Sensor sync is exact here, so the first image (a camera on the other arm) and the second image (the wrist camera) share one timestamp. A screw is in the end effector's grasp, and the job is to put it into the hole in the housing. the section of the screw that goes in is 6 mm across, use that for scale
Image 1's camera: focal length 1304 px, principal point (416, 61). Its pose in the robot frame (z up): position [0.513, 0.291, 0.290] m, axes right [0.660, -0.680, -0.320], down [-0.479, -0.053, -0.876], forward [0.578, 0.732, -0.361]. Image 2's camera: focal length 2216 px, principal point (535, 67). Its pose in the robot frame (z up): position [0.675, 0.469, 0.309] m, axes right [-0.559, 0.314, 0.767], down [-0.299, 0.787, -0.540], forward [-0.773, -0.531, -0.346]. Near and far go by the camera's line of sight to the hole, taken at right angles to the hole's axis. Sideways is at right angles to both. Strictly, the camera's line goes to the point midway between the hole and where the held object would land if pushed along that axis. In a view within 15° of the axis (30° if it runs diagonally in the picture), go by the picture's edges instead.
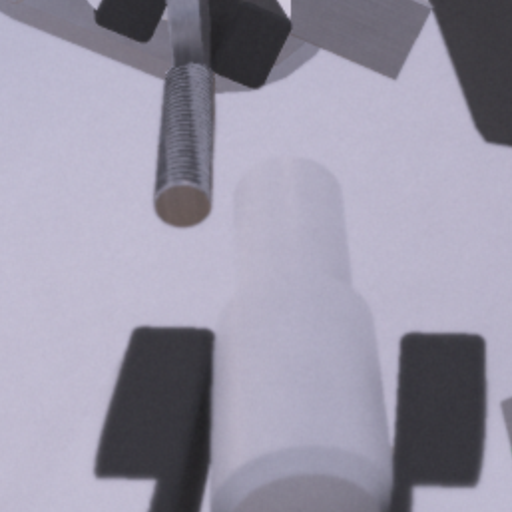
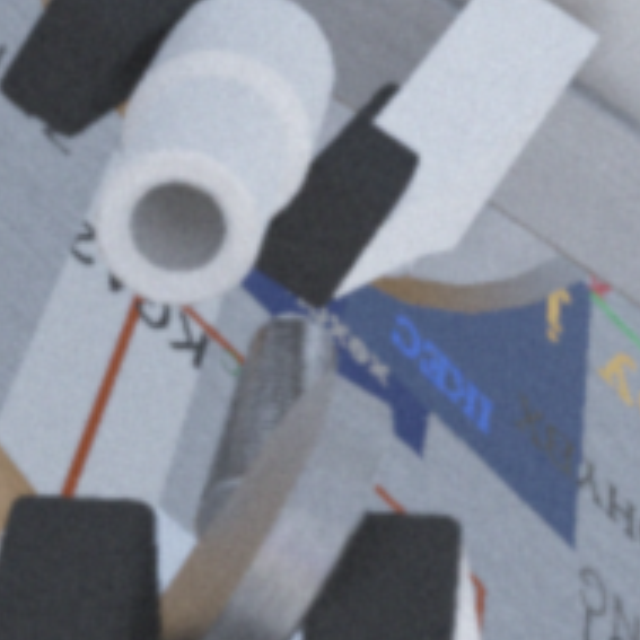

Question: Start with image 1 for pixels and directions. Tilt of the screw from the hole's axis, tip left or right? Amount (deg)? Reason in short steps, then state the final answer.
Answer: Tip at (182, 206)
30 mm back along its center line: (191, 53)
If it were straight, that would be at (191, 53)
The difference has a component of 0.0 px right
At about 8.45 px/mm, that's 0.0 / 8.45 = 0.0 mm
Its back end leans asin(0.0 / 30) = 0° that way
So: 0 deg
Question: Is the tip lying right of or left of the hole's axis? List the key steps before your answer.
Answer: Tip at (182, 206), hole at (287, 198)
Gap along the axis ≈ 2.6 mm
Pushed straight in, it lands at (181, 223)
Its miss has a component of 106.1 px left
Scale that way ≈ 10.21 px/mm
Offset = 106.1 / 10.21 = 10.4 mm
So: left
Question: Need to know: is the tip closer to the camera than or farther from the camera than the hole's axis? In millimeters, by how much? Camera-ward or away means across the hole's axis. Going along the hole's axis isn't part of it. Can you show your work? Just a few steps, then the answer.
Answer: Image 1: tip at (182, 206), hole at (287, 198)
Image 2: tip at (292, 354), hole at (176, 230)
Let g be the gap along the axis, d the offset away from image 1's camera, and s the offset to the right in image 1
s ≈ -10.4 mm
In image 1 it looks -0.1 mm out along the axis: 0.61 g - 0.79 d - 0.05 s = -0.1
In image 2 it looks 4.3 mm out along the axis: 0.37 g + 0.93 d - 0.07 s = 4.3
Solving: g = 2.6 mm, d = 2.8 mm
So: 2.8 mm farther
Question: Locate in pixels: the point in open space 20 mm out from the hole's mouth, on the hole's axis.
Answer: (282, 90)
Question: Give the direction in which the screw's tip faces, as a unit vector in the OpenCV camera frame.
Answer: [0.12, 0.52, -0.85]
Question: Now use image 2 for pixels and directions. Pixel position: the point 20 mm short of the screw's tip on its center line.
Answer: (256, 494)
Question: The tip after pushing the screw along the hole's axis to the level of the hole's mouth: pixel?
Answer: (297, 338)
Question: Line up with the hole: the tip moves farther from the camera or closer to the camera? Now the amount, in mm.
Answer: 4.5 mm closer
